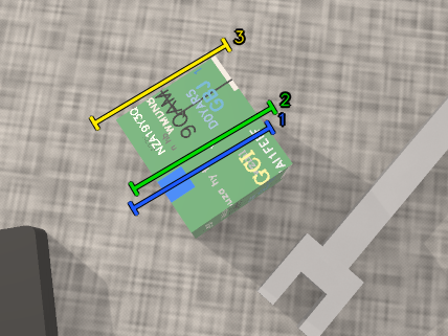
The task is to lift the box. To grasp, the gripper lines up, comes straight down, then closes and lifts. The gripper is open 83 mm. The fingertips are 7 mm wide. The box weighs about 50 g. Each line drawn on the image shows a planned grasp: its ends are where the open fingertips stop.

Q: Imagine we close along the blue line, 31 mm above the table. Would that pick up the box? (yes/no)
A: yes
